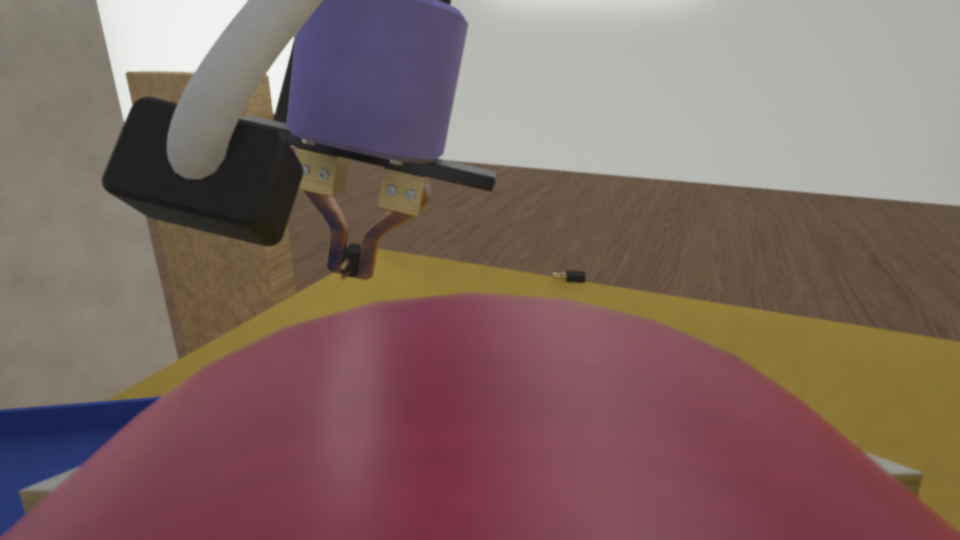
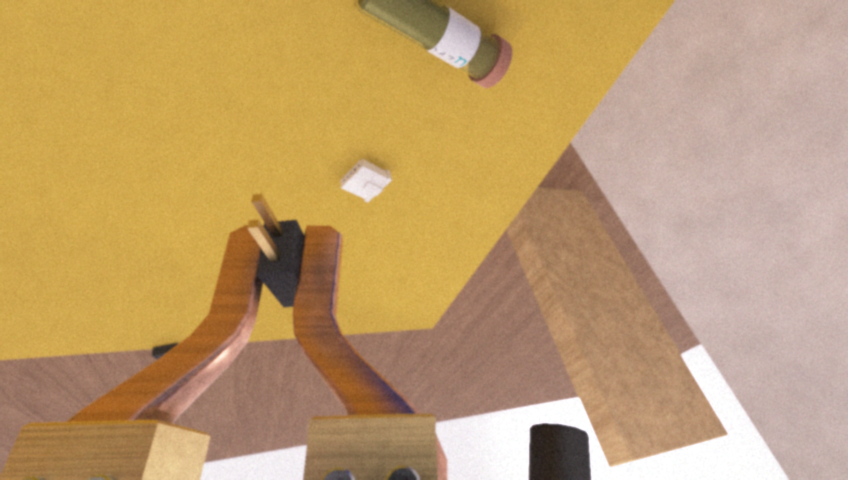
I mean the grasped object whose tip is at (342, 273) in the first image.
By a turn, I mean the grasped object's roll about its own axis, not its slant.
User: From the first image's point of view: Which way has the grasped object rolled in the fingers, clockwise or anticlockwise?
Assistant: Anticlockwise
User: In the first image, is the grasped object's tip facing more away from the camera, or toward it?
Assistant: Toward
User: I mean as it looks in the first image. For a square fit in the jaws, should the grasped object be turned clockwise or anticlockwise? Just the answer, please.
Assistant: Clockwise
